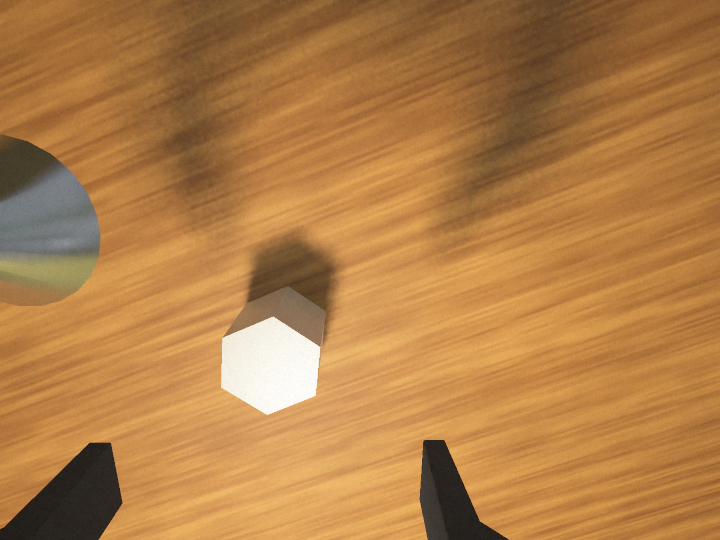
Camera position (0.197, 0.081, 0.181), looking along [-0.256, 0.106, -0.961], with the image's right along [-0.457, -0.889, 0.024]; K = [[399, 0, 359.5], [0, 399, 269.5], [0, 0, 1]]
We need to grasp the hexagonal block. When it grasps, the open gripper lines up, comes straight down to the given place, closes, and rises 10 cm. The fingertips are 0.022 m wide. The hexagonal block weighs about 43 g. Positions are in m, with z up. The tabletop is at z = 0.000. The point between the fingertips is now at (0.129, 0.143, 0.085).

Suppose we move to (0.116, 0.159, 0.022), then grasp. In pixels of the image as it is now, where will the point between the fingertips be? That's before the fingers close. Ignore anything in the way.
(281, 400)

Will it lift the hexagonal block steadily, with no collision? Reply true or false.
false
